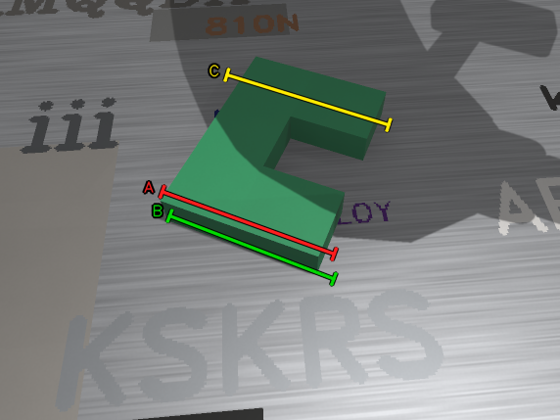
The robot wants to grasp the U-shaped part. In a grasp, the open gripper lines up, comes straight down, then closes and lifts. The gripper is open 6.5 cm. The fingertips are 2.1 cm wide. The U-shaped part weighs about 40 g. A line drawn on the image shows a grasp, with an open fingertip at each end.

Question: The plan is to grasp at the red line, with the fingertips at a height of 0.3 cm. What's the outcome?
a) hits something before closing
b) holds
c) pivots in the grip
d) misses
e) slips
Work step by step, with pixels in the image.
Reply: Open fingertips: (162, 191) and (334, 254)
Way in: clear.
The fingers overlap it by 0.9 cm from their tips.
Width at the pads: 5.5 cm
Once gripped, the pads press on it head-on.
Weight: about 40 g
Center of mass: (275, 150), 3.1 cm horizontally from the middle of where it's gripped
The pads can hold that.
Answer: b
